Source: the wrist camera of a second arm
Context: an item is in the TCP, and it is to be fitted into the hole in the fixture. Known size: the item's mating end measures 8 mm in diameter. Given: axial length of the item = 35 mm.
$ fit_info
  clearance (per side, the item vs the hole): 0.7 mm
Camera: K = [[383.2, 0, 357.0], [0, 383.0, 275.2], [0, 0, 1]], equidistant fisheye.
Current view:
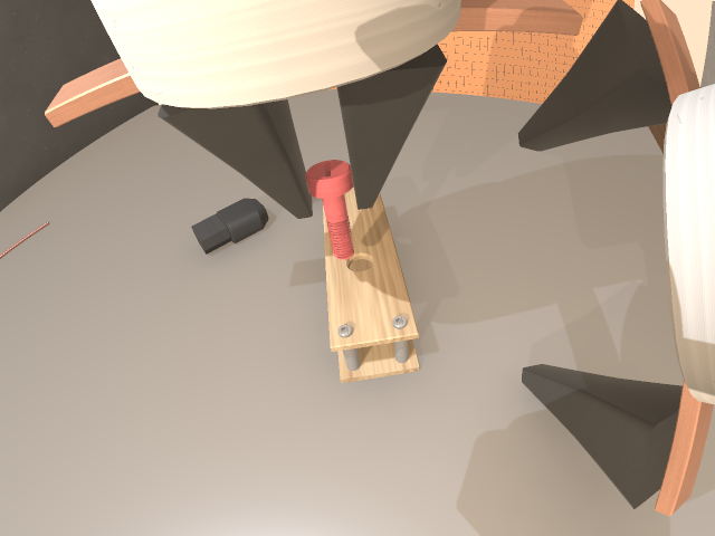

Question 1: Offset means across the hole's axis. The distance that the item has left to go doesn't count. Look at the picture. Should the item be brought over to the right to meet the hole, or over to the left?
right
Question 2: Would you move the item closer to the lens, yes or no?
No
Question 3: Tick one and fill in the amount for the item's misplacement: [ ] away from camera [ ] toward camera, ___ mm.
Toward camera, 5 mm
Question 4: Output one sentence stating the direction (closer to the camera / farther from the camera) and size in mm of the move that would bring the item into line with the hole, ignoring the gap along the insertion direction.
Move it 5 mm farther from the camera.
